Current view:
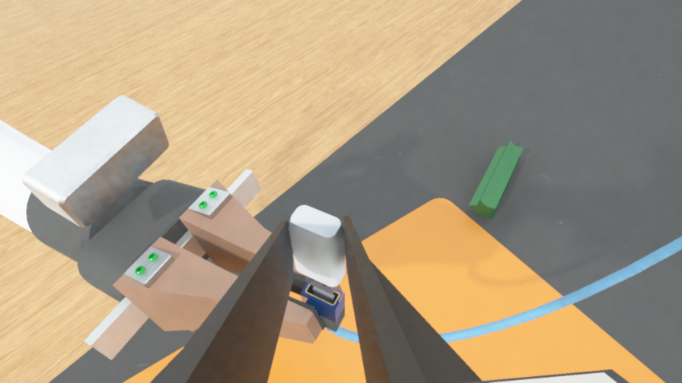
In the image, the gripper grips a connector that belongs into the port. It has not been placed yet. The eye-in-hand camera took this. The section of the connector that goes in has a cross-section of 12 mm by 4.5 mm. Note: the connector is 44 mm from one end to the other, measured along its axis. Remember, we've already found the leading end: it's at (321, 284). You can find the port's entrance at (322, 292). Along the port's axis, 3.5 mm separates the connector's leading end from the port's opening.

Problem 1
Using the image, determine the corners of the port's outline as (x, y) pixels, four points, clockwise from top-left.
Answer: (312, 281), (339, 294), (333, 304), (305, 291)
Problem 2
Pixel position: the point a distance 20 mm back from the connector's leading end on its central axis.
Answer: (319, 258)
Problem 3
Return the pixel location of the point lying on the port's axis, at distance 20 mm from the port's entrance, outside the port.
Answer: (320, 268)
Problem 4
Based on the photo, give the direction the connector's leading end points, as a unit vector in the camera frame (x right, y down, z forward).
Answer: [0.02, 0.64, 0.77]
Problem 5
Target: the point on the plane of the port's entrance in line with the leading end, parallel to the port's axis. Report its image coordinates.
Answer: (322, 288)
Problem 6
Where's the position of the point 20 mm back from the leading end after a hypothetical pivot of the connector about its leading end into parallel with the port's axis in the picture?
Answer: (319, 259)
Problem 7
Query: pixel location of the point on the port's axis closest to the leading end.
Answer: (322, 288)
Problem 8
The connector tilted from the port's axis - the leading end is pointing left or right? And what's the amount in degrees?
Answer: 0 degrees
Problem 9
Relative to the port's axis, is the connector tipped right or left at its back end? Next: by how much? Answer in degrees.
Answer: 0 degrees
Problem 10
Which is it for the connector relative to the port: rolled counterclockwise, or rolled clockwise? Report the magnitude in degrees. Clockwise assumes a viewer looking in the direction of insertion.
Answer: 0 degrees
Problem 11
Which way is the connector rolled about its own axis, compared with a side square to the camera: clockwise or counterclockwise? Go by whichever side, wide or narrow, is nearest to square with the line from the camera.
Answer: clockwise
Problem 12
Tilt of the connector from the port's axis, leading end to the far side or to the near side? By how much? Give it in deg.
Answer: 0 degrees
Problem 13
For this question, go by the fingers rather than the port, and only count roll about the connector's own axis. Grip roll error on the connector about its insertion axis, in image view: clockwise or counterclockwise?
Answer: clockwise
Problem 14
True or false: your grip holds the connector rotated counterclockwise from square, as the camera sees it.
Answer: False
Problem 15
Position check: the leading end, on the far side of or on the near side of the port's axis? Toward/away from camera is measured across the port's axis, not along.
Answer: far side
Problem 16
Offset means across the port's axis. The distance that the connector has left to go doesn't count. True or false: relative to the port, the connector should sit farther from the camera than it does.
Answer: False
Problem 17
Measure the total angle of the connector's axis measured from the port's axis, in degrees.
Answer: 0 degrees
